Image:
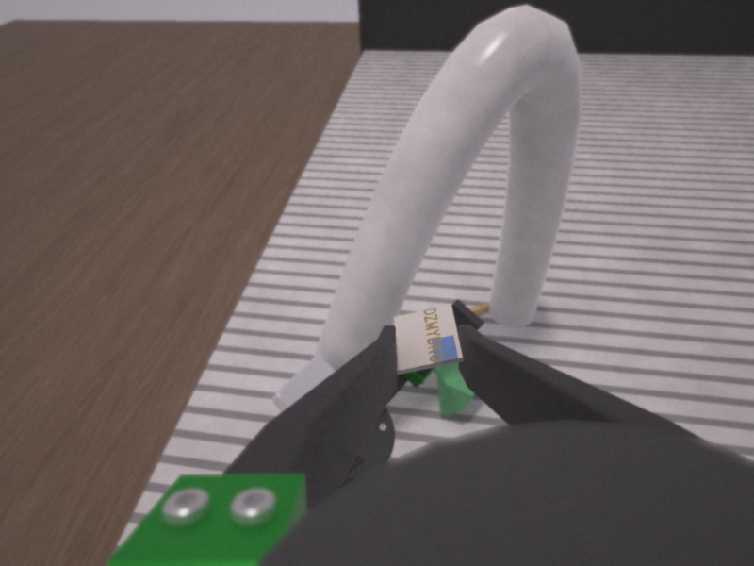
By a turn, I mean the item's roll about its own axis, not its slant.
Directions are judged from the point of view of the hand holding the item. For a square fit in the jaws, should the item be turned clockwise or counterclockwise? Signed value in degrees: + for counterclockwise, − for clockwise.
-14.4

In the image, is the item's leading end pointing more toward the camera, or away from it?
Away

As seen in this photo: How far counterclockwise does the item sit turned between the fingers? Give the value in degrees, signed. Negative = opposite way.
14.4

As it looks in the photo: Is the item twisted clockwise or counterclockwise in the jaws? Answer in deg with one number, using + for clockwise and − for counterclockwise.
-14.4

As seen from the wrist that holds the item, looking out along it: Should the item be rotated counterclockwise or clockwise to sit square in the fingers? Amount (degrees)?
14.4° clockwise
